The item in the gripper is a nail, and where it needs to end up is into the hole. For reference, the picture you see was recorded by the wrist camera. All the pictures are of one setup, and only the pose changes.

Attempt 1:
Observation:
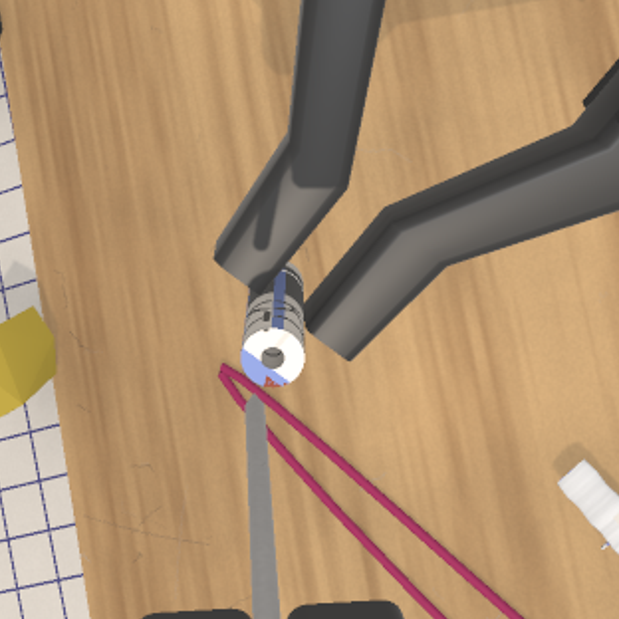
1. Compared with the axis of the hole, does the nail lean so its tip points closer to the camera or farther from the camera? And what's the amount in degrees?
closer, 1 degree
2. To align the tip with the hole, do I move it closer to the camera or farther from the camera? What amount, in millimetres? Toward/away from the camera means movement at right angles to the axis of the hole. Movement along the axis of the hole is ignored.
farther, 2.0 mm
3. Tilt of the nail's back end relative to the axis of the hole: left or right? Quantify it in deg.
right, 4 degrees

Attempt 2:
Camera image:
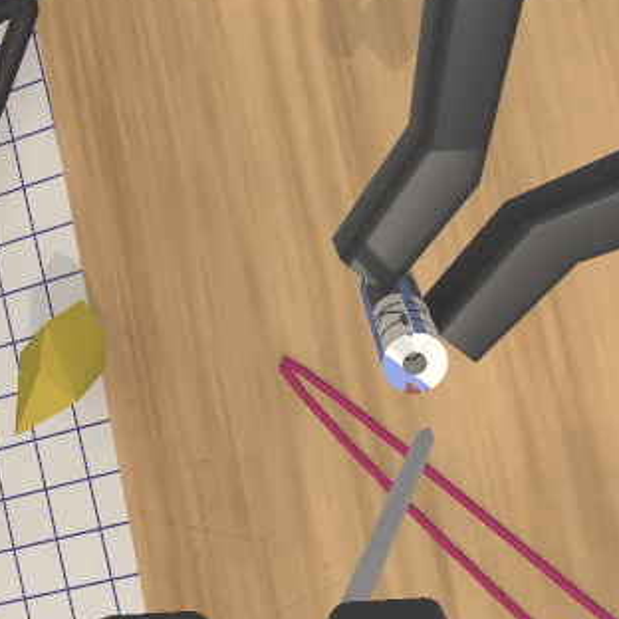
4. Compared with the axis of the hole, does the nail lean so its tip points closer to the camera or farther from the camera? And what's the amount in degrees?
farther, 11 degrees
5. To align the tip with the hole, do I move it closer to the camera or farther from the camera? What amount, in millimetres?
closer, 3.1 mm
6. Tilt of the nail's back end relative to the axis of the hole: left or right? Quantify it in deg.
left, 16 degrees

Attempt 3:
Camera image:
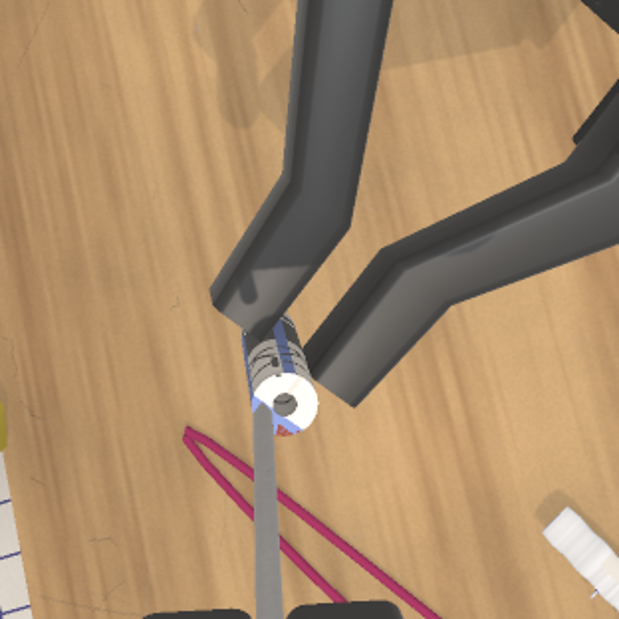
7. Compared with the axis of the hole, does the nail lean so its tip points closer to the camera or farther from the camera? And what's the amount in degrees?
closer, 3 degrees
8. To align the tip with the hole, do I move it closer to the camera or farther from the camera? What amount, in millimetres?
farther, 4.2 mm
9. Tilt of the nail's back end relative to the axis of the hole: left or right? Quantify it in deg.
left, 4 degrees

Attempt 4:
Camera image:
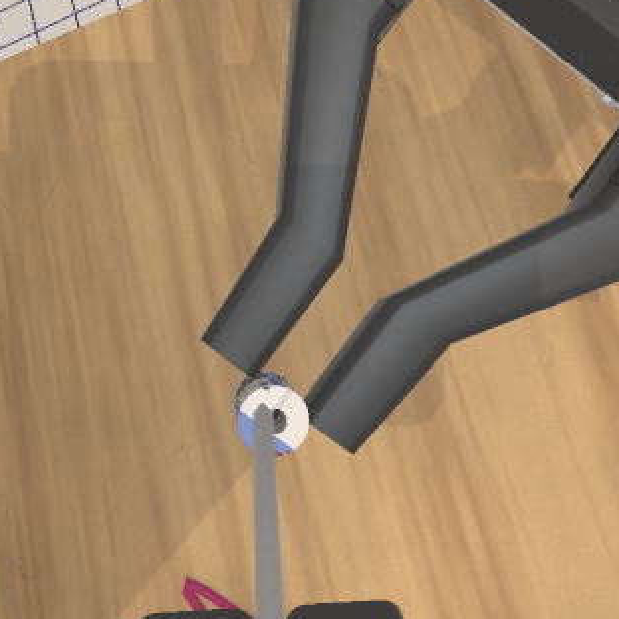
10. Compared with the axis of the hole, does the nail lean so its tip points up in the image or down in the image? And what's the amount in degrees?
up, 19 degrees
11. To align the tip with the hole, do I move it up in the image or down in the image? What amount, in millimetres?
down, 2.2 mm
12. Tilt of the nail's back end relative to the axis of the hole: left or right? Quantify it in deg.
left, 1 degree

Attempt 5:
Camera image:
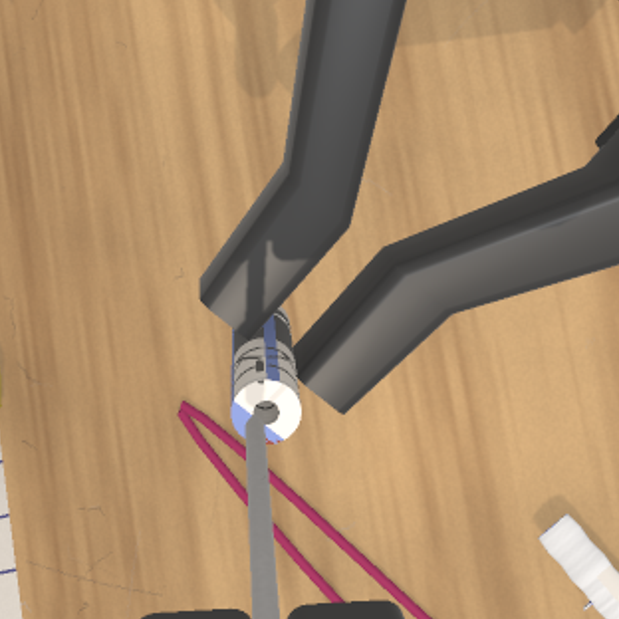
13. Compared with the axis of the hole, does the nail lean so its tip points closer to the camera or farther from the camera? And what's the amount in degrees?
farther, 1 degree
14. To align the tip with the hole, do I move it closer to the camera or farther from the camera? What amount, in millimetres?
farther, 0.5 mm
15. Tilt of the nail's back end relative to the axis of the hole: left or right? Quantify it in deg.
right, 1 degree

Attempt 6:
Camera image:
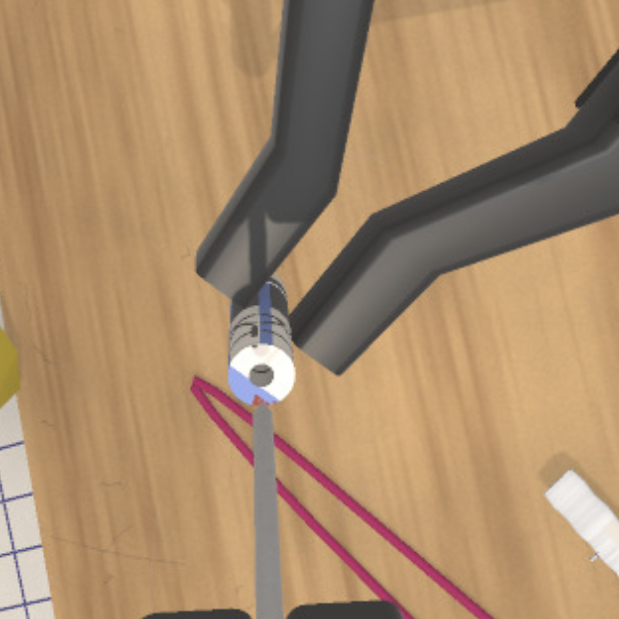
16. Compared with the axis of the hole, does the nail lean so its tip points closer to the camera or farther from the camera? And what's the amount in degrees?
0 degrees
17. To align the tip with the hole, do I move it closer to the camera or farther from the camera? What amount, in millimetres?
0.0 mm
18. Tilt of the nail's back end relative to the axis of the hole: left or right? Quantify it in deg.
0 degrees
